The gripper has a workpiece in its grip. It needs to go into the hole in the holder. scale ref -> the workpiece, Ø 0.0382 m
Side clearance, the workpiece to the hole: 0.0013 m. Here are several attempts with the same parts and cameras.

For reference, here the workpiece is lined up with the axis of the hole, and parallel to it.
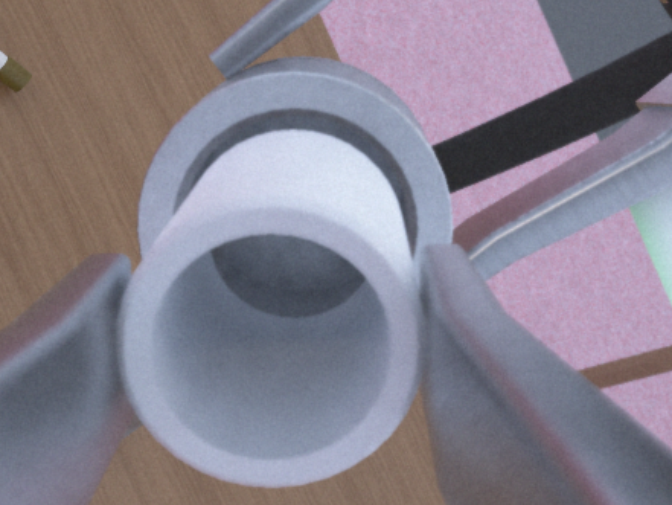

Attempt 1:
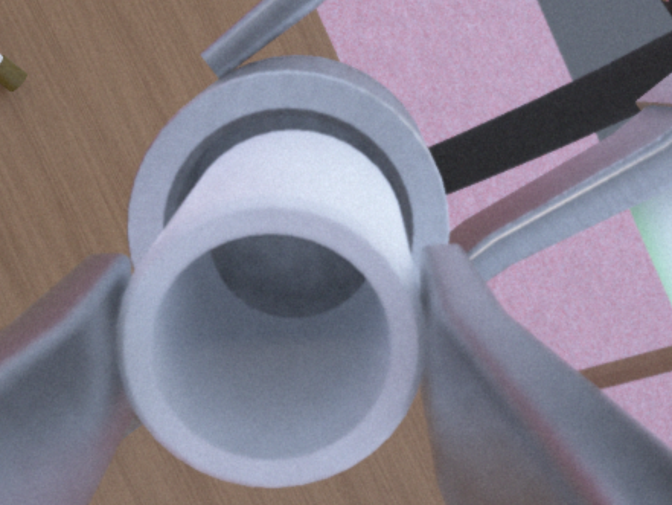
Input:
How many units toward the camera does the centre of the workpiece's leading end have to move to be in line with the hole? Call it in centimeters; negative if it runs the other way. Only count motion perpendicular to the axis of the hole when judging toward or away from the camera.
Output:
0.0

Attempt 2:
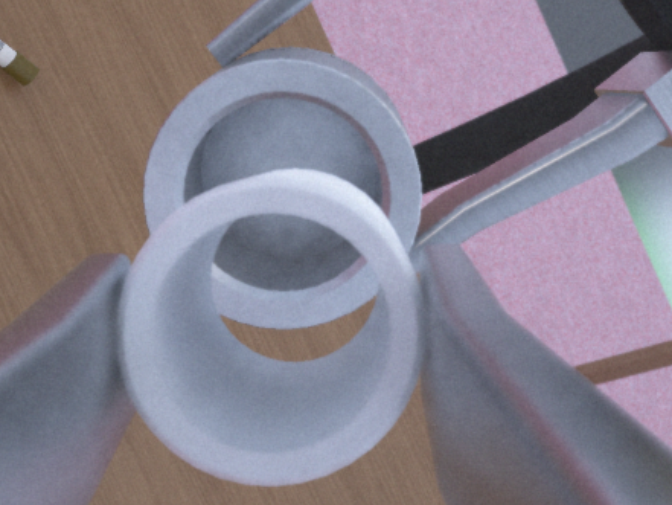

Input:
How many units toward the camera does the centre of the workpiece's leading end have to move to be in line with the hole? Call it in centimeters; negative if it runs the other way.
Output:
0.6
